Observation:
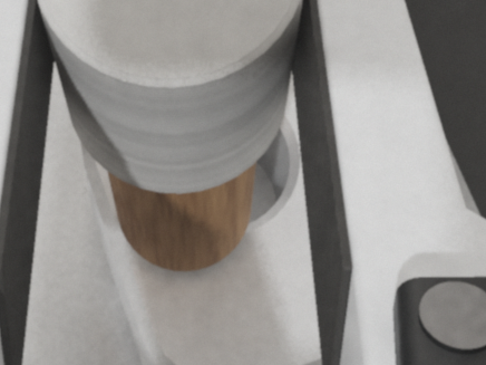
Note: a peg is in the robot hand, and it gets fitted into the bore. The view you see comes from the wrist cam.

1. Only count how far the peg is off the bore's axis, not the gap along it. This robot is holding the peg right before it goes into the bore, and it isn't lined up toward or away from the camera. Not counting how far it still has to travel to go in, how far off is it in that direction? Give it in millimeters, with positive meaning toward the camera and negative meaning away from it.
+6.9 mm
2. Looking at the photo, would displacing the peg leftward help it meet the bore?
No
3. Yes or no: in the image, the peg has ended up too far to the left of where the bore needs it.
Yes
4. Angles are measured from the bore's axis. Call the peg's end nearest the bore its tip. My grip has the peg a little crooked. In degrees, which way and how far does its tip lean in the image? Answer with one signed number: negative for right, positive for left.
-2°
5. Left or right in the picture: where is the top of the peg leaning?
Left
